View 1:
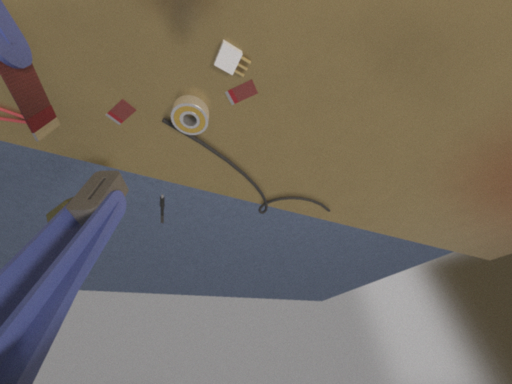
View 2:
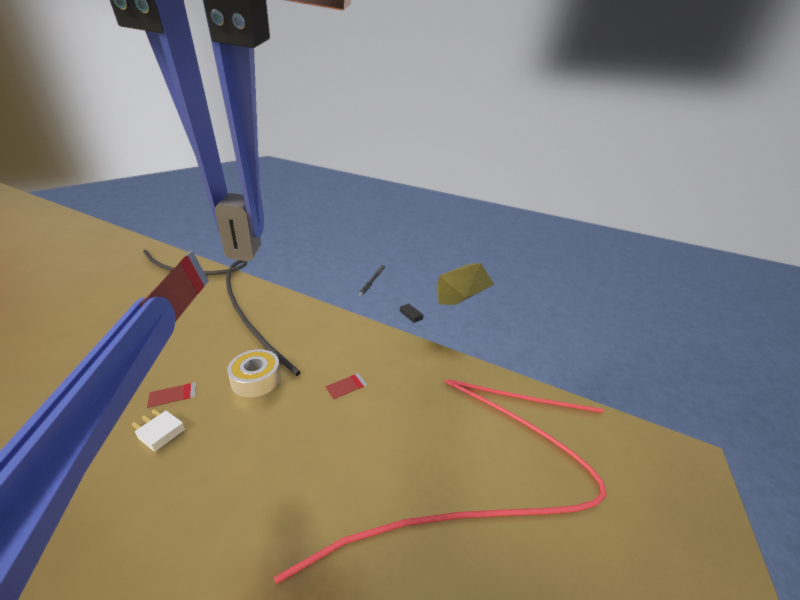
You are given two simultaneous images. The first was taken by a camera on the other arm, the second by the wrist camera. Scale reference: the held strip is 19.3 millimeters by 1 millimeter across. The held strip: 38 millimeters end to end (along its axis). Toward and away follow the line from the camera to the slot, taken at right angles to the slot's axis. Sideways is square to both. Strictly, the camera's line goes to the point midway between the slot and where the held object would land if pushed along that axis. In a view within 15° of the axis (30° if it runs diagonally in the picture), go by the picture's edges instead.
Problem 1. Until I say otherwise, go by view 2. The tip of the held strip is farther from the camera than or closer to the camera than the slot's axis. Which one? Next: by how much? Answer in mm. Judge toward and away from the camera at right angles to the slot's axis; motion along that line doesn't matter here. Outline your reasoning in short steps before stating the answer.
View 2: tip at [200, 266], slot at [233, 235]
View 1: tip at [49, 132], slot at [96, 187]
Let g be the gap along the axis, d the offset away from view 2's camera, and s the offset to the right in view 2
s ≈ -3.9 mm
In view 2 it looks 21.9 mm out along the axis: 0.62 g + 0.78 d + 0.01 s = 21.9
In view 1 it looks -4.0 mm across the axis (right is positive): 0.98 d - 0.19 s = -4.0
Solving: g = 41.5 mm, d = -4.8 mm
=> 4.8 mm closer
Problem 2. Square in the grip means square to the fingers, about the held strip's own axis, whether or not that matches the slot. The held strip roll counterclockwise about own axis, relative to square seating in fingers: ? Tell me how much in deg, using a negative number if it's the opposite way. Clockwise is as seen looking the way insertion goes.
1
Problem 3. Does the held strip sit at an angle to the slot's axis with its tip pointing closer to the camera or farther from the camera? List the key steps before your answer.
If it were straight, the held strip would be seen about 45° from end-on
It's seen about 52° from end-on
Its tail end leans 52 - 45 = 7° farther from the camera, so its tip points closer to the camera
=> Closer
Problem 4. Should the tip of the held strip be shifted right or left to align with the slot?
Right
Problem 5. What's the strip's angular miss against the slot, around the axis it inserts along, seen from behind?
9 degrees counterclockwise
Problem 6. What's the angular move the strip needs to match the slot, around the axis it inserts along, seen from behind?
9 degrees clockwise
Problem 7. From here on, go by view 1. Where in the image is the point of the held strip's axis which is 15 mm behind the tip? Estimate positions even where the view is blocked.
[33, 100]
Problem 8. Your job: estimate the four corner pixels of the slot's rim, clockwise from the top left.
[103, 177], [106, 177], [89, 198], [86, 199]
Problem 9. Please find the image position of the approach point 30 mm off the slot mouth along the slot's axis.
[69, 146]
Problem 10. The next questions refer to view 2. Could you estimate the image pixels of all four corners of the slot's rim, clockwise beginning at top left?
[228, 219], [232, 220], [238, 249], [234, 249]
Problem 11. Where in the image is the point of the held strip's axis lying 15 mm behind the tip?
[182, 286]
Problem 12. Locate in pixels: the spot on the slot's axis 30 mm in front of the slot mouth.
[212, 263]
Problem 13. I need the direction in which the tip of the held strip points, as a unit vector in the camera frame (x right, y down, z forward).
[0.12, -0.69, 0.72]
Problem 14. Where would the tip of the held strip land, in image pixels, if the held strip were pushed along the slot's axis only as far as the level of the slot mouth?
[231, 225]
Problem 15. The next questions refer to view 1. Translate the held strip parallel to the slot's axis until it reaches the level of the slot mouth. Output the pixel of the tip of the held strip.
[92, 194]
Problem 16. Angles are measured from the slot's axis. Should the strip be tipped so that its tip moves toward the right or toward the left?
Its tip should move toward the right.
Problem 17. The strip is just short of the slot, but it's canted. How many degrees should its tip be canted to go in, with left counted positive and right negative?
-8°
